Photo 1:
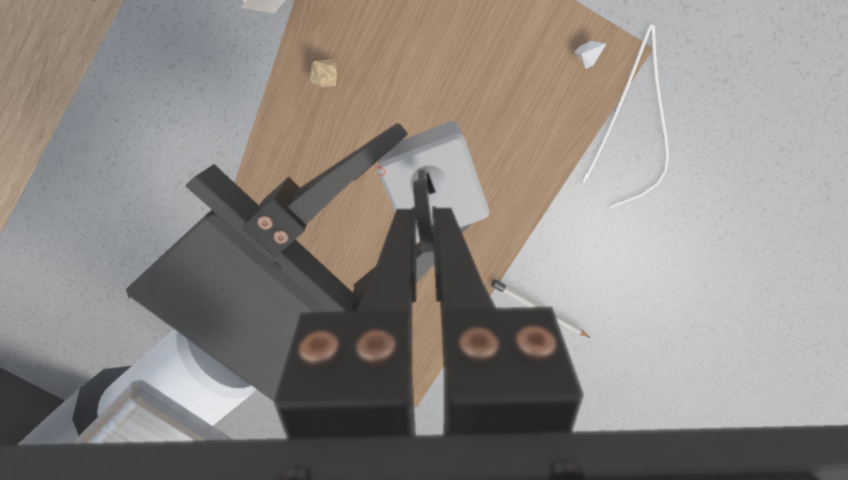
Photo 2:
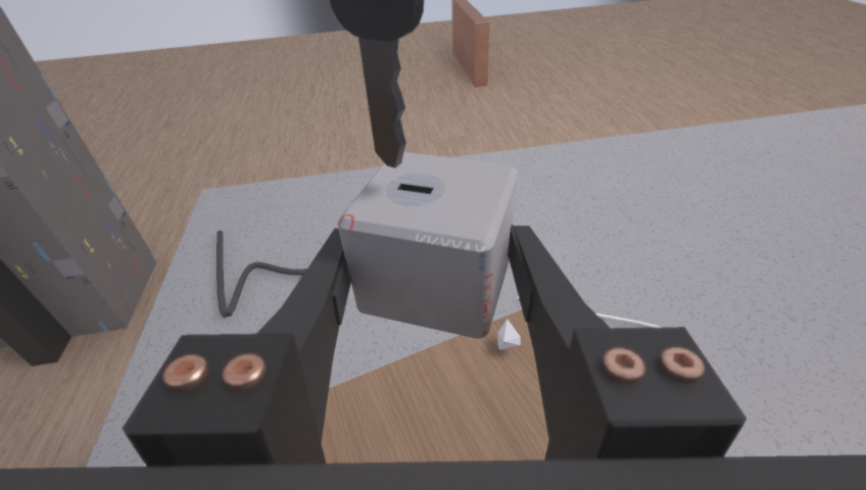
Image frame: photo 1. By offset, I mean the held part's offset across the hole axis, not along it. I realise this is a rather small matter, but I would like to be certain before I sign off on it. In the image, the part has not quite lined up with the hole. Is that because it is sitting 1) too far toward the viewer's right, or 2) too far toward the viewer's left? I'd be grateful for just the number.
2

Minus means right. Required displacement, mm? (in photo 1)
-2 mm

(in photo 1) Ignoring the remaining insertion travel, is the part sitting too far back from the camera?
No.

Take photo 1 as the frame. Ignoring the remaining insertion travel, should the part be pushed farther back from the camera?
Yes.

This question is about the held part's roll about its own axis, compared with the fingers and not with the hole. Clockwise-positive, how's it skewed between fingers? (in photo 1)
-6°

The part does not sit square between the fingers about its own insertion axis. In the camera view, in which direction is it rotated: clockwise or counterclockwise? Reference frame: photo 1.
Counterclockwise

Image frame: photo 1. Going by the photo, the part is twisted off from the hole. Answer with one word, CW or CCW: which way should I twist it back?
CCW

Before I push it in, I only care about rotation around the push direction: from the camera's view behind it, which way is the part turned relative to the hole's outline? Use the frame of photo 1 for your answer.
Clockwise
